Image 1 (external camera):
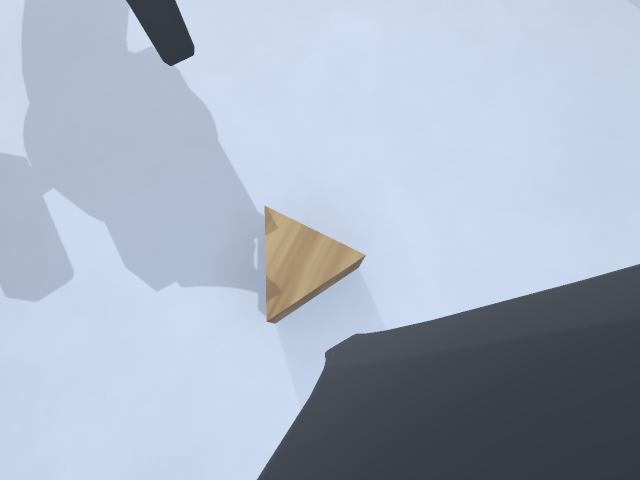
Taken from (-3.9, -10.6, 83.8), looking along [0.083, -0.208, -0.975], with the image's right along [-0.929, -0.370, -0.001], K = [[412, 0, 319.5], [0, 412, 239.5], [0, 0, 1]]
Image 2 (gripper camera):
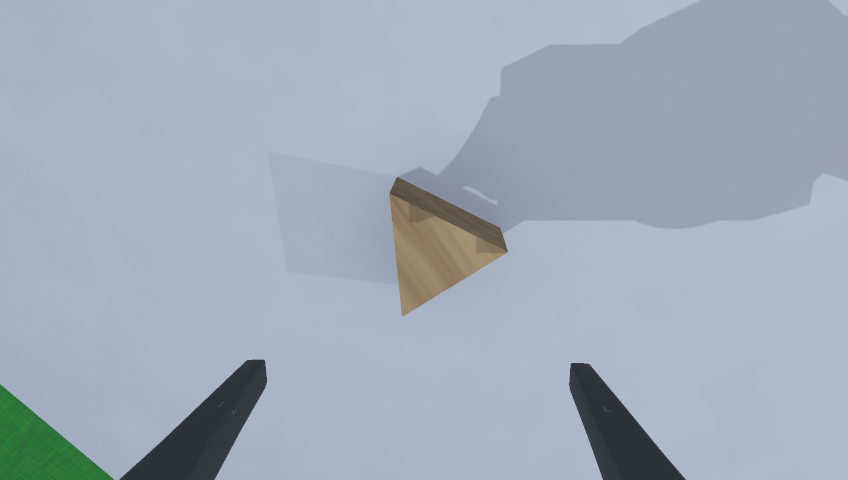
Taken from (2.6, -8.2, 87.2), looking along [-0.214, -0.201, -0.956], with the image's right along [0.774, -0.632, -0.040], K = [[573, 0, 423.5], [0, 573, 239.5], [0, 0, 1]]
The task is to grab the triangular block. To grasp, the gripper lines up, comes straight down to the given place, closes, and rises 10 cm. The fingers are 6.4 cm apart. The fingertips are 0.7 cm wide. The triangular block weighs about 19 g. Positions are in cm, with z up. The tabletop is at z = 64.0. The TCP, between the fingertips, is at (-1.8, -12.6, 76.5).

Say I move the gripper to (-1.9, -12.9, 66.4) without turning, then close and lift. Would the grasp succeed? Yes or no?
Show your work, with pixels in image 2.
Open fingertips: (349, 245) and (518, 245)
Their height above the table: 2.4 cm
Way in: clear.
The fingers overlap it by 0.8 cm from their tips.
Width at the pads: 4.1 cm
Once gripped, the pads press on it head-on.
Weight: about 19 g
Center of mass: (434, 242), 0.7 cm horizontally from the middle of where it's gripped
The pads can hold that.
Answer: Yes
